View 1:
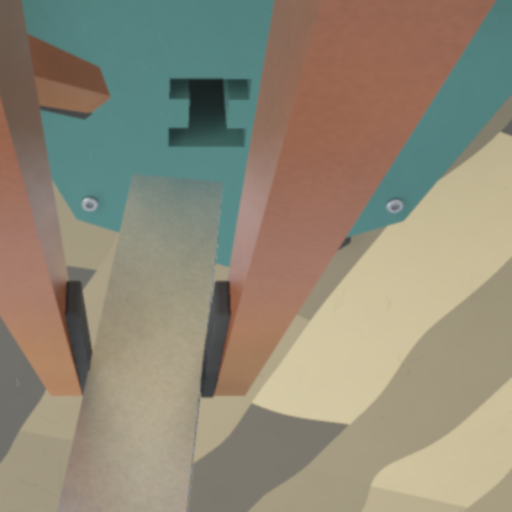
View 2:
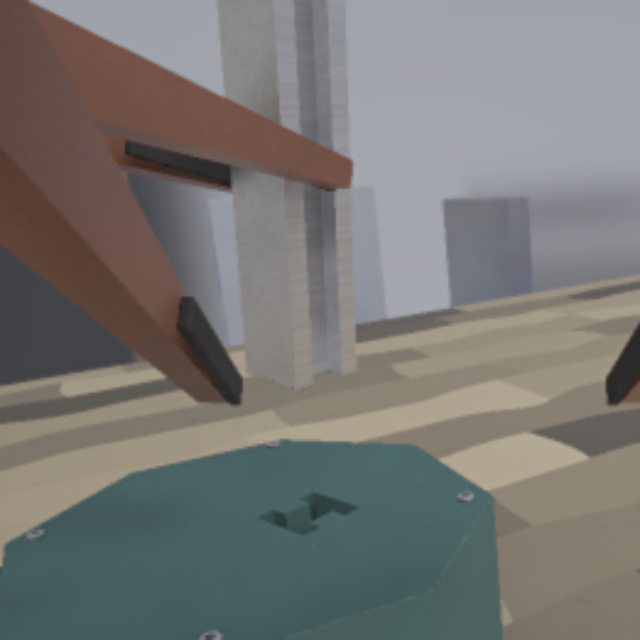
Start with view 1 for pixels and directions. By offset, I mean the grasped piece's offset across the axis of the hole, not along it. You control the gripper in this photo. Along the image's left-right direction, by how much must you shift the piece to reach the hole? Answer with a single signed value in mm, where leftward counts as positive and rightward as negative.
-8 mm

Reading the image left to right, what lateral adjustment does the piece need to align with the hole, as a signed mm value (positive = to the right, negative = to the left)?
+8 mm

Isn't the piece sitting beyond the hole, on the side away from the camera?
No

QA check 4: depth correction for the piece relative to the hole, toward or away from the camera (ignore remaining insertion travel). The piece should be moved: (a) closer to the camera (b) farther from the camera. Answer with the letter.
b

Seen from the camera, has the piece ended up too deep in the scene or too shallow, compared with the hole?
Too shallow

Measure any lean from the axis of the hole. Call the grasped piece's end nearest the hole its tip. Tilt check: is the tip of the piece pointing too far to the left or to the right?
right
